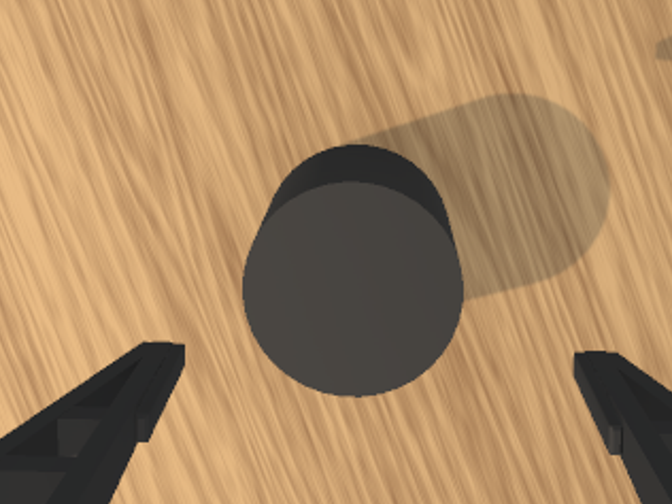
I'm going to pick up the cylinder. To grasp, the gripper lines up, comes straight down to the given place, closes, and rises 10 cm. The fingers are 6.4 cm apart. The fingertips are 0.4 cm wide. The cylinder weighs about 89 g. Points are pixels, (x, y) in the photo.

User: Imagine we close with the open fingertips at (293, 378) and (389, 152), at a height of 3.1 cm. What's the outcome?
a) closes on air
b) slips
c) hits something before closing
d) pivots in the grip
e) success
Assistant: e
